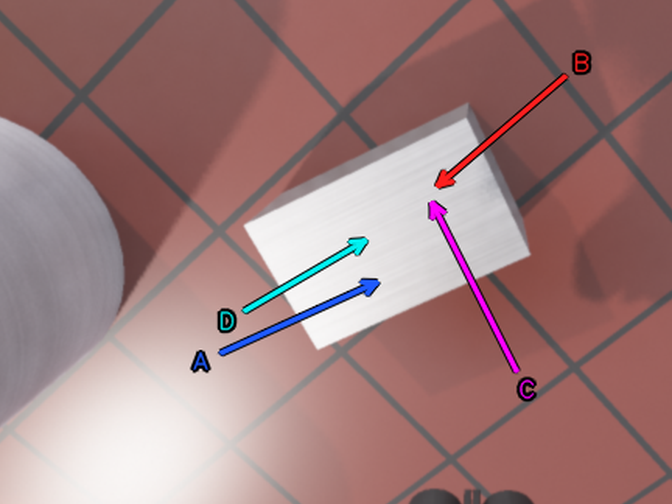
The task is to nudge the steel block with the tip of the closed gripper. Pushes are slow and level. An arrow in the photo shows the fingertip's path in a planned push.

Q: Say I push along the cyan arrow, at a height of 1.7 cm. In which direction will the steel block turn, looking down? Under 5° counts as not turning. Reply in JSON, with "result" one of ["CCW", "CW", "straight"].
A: {"result": "straight"}

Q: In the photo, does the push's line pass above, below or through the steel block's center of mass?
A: Through it

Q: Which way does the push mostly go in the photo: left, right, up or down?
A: right

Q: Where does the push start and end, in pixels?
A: From [245, 310] to [364, 241]
